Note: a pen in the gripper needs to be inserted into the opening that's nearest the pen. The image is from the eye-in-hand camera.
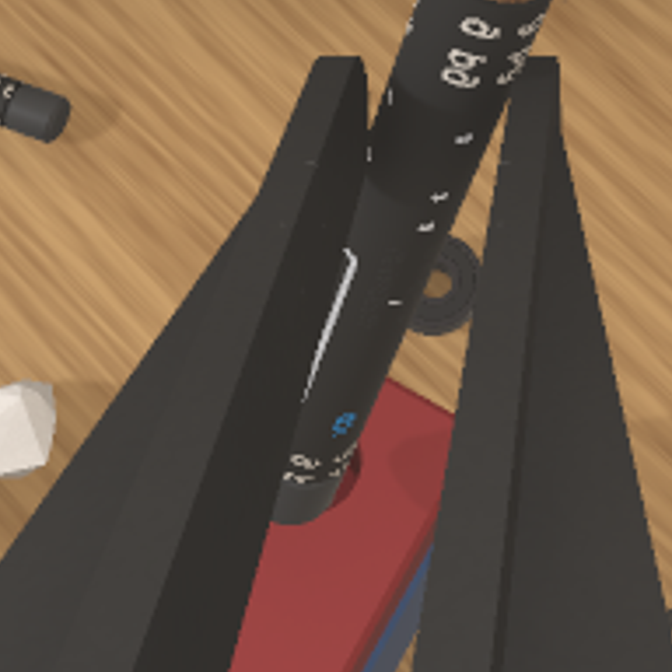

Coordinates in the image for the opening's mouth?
(310, 461)
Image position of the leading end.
(289, 486)
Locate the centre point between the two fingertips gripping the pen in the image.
(445, 91)
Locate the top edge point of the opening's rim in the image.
(315, 409)
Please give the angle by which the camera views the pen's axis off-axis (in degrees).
29°
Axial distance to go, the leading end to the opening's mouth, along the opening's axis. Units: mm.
Hard to tell from nearly end-on: about 4 to 26 mm. A look from the side would help.
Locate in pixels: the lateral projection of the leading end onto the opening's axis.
(309, 449)
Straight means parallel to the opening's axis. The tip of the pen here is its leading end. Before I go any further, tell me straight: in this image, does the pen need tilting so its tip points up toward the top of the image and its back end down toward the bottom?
Yes
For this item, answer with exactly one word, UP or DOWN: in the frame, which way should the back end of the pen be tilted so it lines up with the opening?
DOWN
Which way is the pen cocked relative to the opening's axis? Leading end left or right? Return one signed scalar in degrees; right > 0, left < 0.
-11
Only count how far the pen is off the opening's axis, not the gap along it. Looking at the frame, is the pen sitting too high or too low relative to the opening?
Too low
